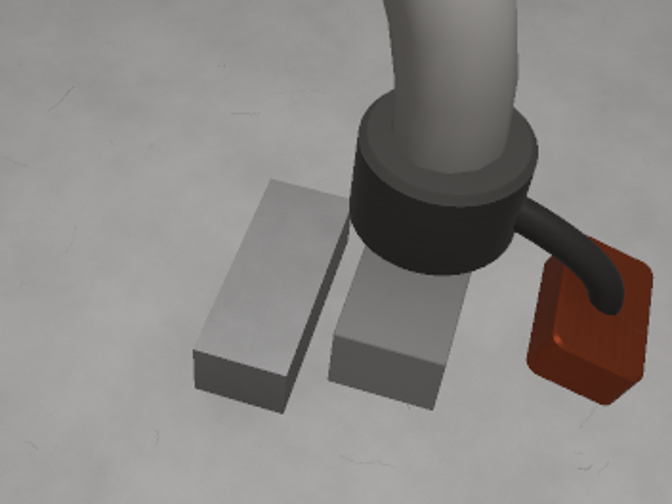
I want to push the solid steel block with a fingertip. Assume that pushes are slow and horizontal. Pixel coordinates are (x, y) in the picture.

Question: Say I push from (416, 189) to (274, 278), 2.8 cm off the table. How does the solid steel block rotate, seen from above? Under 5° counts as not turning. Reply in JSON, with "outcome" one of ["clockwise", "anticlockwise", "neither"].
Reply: {"outcome": "anticlockwise"}
